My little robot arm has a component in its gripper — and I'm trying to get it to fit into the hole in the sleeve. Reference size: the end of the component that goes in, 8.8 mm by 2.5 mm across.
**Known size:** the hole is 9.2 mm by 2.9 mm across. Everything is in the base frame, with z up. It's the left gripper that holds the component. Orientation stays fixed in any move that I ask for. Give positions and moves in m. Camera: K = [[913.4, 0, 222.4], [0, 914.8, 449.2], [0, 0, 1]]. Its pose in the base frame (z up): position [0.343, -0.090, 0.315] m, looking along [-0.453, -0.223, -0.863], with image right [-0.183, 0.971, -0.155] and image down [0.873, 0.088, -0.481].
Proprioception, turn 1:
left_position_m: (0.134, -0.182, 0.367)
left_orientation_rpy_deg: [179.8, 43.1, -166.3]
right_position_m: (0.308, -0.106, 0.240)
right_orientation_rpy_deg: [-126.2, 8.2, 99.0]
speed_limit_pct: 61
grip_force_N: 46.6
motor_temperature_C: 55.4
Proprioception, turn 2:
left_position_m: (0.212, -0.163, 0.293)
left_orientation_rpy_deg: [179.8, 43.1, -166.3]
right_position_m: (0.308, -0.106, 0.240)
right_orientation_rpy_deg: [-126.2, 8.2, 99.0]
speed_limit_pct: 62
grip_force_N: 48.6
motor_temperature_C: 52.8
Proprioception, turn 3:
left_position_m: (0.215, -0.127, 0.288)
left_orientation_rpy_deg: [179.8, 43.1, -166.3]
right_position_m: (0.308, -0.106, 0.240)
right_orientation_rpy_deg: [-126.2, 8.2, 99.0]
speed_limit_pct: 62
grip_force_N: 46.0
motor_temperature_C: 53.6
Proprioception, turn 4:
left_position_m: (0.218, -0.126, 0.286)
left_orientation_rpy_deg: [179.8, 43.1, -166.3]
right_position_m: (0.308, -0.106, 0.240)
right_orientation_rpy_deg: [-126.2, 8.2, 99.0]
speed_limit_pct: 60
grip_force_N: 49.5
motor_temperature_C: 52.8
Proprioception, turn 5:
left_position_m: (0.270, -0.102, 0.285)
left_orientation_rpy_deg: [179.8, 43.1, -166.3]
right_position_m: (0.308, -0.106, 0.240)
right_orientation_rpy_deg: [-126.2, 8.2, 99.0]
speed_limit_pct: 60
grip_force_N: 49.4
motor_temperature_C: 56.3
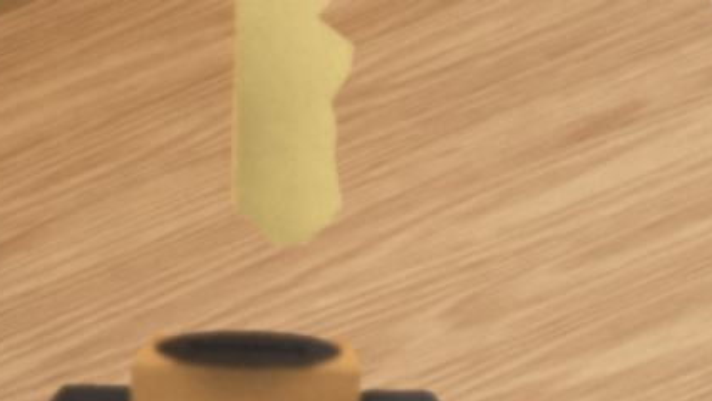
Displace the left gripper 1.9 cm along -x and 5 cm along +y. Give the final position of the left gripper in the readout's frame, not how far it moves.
(0.251, -0.052, 0.285)

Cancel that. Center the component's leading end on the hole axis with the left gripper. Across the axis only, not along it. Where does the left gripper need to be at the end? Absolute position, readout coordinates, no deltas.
(0.273, -0.104, 0.288)

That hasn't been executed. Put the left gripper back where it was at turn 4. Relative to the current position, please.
(-0.052, -0.024, 0.001)
